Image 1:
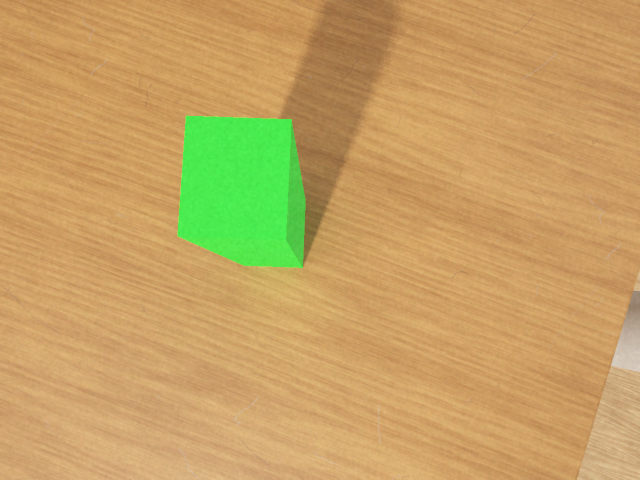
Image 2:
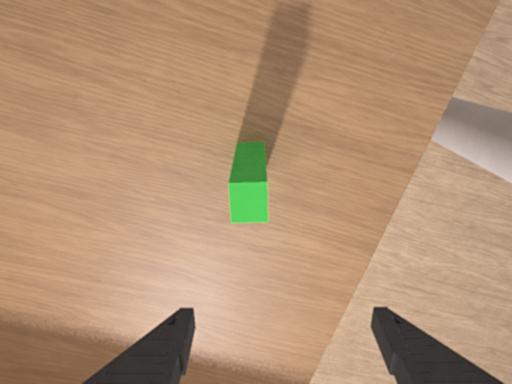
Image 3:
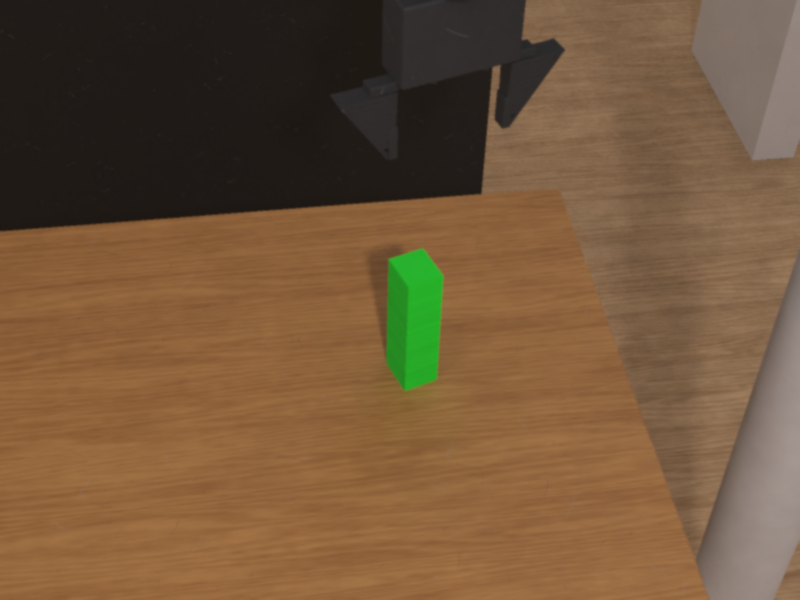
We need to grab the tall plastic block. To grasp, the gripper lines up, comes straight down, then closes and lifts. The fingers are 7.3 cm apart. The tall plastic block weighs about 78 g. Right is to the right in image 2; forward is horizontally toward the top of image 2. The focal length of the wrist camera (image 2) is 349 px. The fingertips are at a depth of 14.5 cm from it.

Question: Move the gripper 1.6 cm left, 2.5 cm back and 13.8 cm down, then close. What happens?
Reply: The fingers miss it, and close on air.

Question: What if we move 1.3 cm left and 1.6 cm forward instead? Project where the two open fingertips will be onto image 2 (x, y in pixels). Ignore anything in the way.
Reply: (160, 286) and (344, 285)

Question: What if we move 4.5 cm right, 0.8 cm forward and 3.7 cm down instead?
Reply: (295, 252) and (441, 251)

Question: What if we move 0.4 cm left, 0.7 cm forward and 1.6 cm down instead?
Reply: (191, 280) and (354, 279)

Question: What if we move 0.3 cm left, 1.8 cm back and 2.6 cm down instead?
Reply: (200, 308) and (345, 307)

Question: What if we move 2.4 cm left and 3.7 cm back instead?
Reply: (147, 380) and (307, 379)

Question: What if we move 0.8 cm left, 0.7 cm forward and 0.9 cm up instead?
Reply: (167, 320) and (358, 319)

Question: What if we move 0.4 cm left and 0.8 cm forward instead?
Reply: (182, 301) and (363, 300)

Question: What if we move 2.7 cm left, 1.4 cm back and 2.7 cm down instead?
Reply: (152, 300) and (298, 300)
